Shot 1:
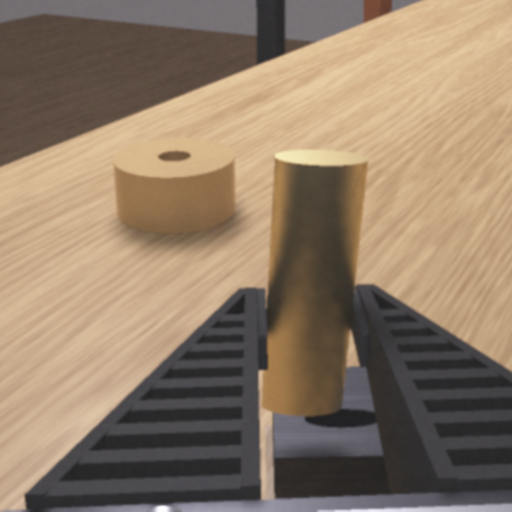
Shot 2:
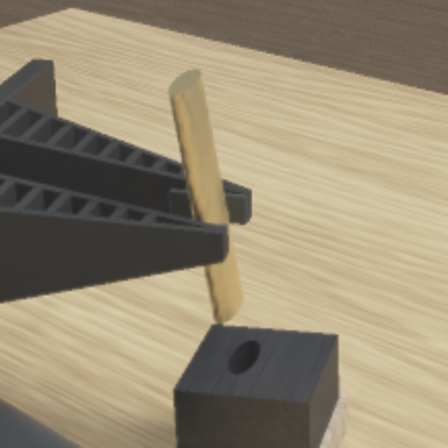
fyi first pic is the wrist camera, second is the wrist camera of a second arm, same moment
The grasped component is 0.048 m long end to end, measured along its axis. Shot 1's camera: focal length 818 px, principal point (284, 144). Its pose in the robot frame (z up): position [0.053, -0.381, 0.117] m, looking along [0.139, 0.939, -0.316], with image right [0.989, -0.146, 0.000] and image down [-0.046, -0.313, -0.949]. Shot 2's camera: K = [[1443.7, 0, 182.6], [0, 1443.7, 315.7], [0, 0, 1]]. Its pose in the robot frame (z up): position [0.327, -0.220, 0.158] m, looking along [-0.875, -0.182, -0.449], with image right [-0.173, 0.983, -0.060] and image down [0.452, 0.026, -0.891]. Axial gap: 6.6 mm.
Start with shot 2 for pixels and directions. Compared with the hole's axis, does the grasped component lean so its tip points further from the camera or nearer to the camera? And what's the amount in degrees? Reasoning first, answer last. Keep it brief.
Tip at (228, 307)
30 mm back along its center line: (201, 169)
If it were straight, that would be at (221, 166)
The difference has a component of 0.9 px nearer to the camera
At about 1.89 px/mm, that's 0.9 / 1.89 = 0.5 mm
Its back end leans asin(0.5 / 30) = 1° that way, so its tip points further from the camera
Final answer: further, 1 deg
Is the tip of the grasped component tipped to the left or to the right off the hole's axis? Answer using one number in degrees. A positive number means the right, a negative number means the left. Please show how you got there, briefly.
Tip at (228, 307)
30 mm back along its center line: (201, 169)
If it were straight, that would be at (221, 166)
The difference has a component of 19.7 px to the left
At about 5.26 px/mm, that's 19.7 / 5.26 = 3.7 mm
Its back end leans asin(3.7 / 30) = 7° that way, so its tip points to the right
Final answer: 7
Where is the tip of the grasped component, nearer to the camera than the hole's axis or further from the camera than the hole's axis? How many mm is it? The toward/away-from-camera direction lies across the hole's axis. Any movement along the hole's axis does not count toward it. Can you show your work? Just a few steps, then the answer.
Shot 2: tip at (228, 307), hole at (244, 356)
Shot 1: tip at (301, 405), hole at (343, 418)
Let g be the gap along the axis, d the offset away from shot 2's camera, and s the offset to the right in shot 2
s ≈ -2.7 mm
In shot 2 it looks 10.1 mm out along the axis: 0.88 g + 0.48 d = 10.1
In shot 1 it looks -7.2 mm across the axis (right is positive): -0.92 d - 0.39 s = -7.2
Solving: g = 6.6 mm, d = 9.0 mm
Final answer: further, 9.0 mm
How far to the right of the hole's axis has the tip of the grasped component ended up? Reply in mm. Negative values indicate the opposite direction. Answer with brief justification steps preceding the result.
Tip at (228, 307), hole at (244, 356)
Gap along the axis ≈ 6.6 mm
Pushed straight in, it lands at (230, 336)
Its miss has a component of 13.5 px to the left
Scale that way ≈ 5.03 px/mm
Offset = 13.5 / 5.03 = 2.7 mm
Final answer: -2.7
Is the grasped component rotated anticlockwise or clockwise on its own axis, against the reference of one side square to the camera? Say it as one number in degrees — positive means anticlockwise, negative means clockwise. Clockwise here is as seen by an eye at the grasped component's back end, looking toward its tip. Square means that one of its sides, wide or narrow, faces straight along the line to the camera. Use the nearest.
-19
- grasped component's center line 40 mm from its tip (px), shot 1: (318, 202)
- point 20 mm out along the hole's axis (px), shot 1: (345, 320)
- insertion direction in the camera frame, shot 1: [0.00, 0.95, 0.32]
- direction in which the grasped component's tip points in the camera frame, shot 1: [-0.05, 0.91, 0.42]
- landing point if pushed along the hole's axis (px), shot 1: (301, 437)
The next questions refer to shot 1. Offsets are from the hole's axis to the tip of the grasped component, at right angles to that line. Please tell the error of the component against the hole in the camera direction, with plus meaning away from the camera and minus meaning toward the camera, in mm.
-5.7 mm
